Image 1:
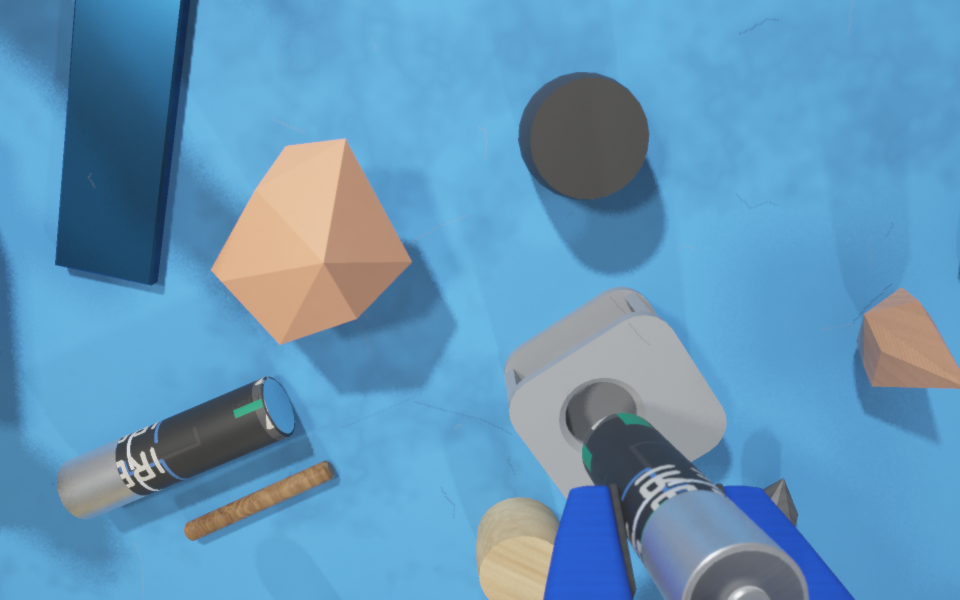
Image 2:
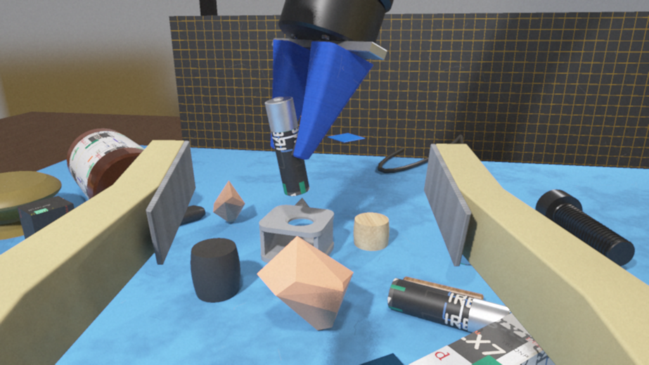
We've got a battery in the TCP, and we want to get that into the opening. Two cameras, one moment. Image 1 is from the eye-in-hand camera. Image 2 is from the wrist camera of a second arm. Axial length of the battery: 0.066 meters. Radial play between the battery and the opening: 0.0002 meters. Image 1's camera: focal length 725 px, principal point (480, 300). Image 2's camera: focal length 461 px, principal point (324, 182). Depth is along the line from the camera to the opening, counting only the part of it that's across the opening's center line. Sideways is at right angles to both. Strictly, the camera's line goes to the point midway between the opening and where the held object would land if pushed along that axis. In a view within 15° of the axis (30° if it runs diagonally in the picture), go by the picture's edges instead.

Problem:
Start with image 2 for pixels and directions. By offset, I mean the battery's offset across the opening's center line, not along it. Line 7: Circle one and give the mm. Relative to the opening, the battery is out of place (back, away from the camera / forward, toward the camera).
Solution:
Forward, toward the camera, 1.3 mm

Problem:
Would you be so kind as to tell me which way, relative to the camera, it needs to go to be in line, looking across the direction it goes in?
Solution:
Away from the camera

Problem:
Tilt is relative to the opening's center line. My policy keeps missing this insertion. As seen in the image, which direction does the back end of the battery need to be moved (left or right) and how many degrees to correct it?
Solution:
Right, 9.1 degrees

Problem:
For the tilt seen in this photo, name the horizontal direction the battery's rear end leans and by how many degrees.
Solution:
Left, 9.1°

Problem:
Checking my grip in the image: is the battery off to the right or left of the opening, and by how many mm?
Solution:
Left, 2.0 mm

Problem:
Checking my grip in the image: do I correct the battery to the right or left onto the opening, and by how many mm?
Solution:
Right, 2.0 mm
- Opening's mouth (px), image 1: (602, 418)
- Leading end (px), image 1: (621, 451)
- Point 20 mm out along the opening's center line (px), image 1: (618, 455)
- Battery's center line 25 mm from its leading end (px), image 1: (655, 494)
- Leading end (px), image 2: (297, 190)
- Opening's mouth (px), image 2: (300, 219)
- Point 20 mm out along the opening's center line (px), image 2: (299, 193)
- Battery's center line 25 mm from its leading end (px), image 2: (290, 157)
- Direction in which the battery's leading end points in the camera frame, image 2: [0.16, 0.92, 0.37]
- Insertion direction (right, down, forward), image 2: [0.01, 0.94, 0.33]
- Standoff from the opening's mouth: 22.5 mm
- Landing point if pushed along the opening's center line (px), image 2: (297, 220)
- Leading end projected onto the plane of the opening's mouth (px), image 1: (603, 409)
